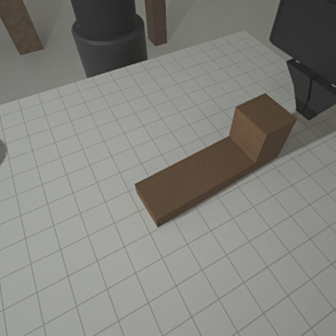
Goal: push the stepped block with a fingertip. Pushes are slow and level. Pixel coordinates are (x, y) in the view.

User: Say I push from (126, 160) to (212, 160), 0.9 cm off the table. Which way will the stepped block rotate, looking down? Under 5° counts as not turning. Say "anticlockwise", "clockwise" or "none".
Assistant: anticlockwise
